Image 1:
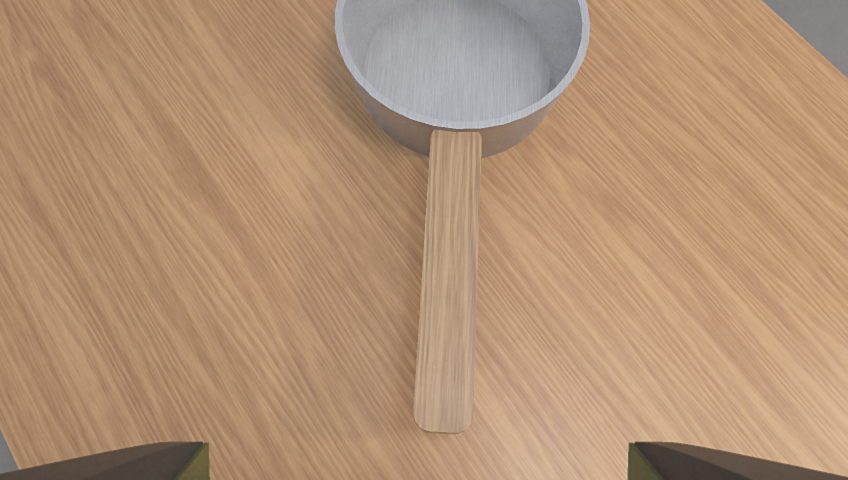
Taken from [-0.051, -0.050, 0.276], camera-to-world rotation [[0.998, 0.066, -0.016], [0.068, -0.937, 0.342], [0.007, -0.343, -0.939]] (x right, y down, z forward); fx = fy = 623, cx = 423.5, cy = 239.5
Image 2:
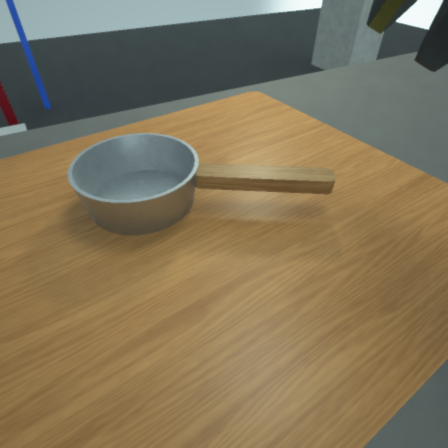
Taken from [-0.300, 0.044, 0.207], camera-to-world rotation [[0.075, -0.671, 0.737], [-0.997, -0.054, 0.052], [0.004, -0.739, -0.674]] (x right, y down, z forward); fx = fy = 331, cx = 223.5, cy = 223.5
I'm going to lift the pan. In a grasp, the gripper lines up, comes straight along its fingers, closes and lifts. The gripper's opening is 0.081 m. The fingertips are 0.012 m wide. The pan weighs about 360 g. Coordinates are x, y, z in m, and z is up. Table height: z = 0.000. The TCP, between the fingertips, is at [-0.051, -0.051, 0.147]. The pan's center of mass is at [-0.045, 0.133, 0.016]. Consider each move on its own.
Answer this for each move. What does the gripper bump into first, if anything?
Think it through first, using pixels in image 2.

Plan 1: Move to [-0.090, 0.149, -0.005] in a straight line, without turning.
Path of the gripper's tip: [394, 45] to [125, 234]
Height above the table: 0.147 m to -0.005 m
After 0.174 m, a finger hits the pan at [197, 161].
Answer: The pan

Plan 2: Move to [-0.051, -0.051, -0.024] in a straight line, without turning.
Path of the gripper's tip: [394, 45] to [335, 231]
Height above the table: 0.147 m to -0.024 m
After 0.145 m, a finger hits the table at [336, 188].
Answer: The table
